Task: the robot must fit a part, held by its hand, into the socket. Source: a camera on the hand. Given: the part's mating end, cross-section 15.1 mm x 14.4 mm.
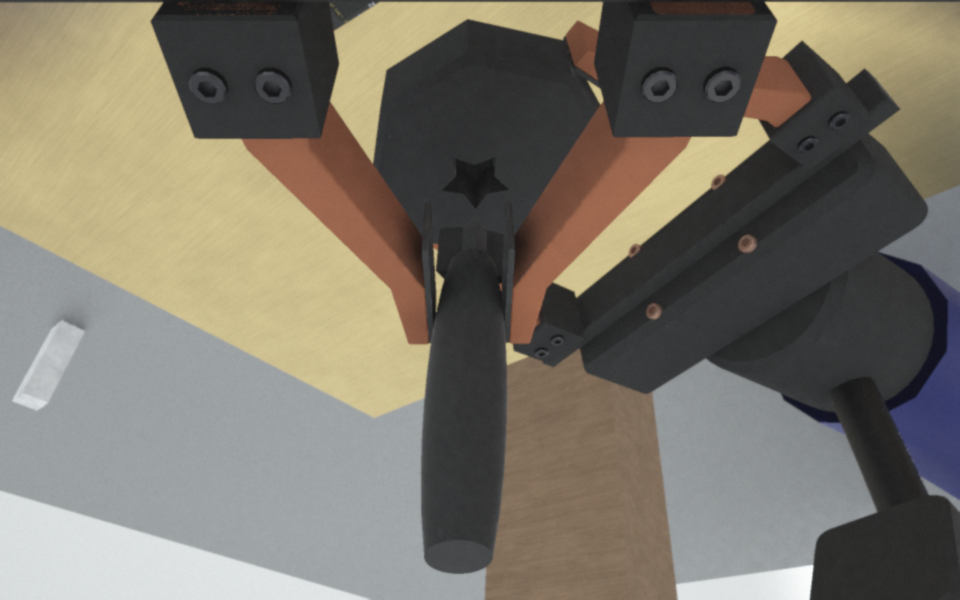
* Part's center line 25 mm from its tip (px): (469, 327)
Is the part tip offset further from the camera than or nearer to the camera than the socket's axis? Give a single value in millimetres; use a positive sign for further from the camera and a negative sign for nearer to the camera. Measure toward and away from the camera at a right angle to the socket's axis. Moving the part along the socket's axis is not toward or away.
+3.6
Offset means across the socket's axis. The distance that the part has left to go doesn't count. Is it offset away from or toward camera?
Away
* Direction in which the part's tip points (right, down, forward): [0.02, -0.75, 0.67]
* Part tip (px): (473, 239)
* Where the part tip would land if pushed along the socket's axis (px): (472, 193)
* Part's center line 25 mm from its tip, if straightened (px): (473, 327)
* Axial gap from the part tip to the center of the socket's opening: 15.8 mm
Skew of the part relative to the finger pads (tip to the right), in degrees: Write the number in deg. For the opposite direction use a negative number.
+2
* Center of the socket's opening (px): (475, 181)
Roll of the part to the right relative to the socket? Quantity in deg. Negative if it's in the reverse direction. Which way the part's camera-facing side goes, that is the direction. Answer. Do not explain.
-28
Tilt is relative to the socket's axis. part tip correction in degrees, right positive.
-2
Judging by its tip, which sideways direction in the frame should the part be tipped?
Left
